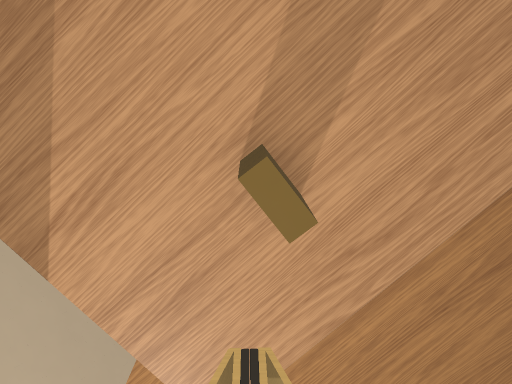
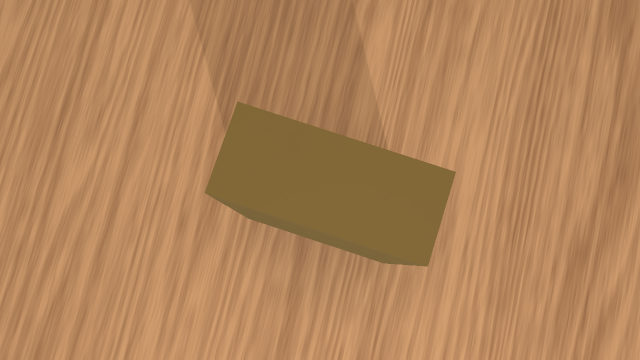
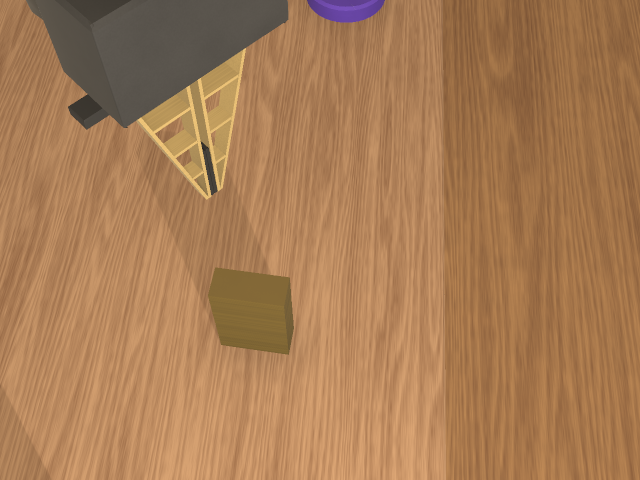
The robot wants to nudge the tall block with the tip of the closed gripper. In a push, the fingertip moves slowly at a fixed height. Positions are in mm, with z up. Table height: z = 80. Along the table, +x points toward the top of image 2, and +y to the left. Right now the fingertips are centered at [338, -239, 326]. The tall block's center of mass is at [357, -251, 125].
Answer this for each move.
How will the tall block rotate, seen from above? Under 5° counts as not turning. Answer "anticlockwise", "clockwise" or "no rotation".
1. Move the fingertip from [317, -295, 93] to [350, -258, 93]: no rotation
